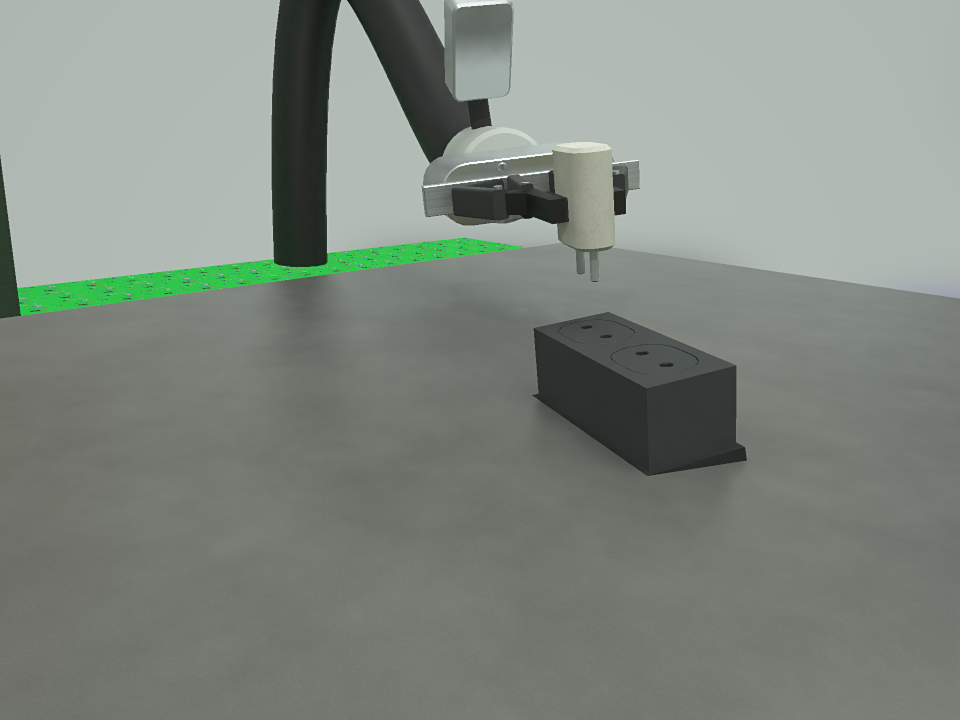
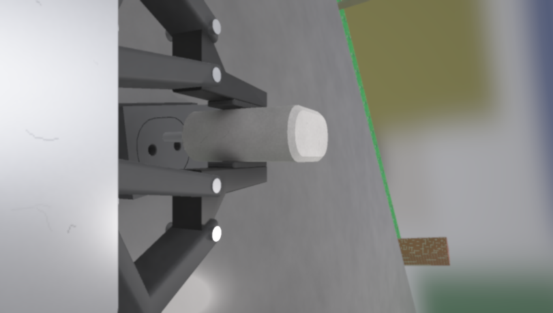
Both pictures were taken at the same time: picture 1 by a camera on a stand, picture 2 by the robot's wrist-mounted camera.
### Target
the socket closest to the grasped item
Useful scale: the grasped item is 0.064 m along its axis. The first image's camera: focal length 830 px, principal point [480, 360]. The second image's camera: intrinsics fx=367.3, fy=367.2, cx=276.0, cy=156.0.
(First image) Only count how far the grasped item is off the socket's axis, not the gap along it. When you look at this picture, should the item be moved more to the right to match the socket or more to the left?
right
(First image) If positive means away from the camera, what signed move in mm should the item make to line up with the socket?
-16.8 mm
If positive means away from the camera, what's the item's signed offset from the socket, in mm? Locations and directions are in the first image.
+16.8 mm
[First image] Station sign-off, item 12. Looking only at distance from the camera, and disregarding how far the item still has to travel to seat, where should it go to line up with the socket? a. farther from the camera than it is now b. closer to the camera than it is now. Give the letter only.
b
